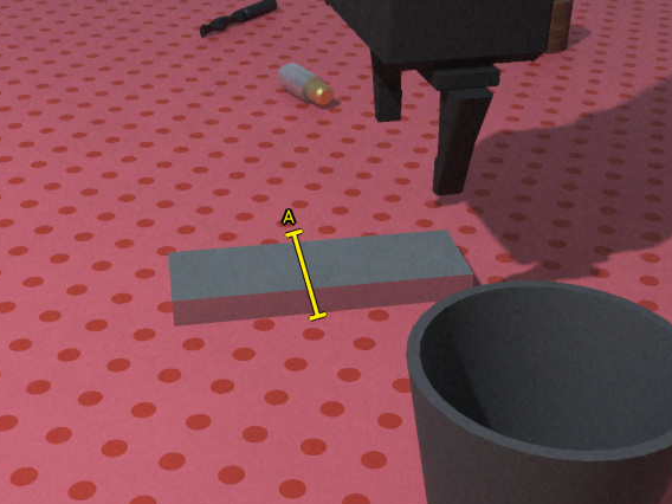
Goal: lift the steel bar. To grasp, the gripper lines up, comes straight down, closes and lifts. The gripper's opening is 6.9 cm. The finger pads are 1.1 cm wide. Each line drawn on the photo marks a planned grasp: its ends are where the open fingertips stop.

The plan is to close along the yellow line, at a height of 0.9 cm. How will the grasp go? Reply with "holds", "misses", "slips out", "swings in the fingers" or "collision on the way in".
holds
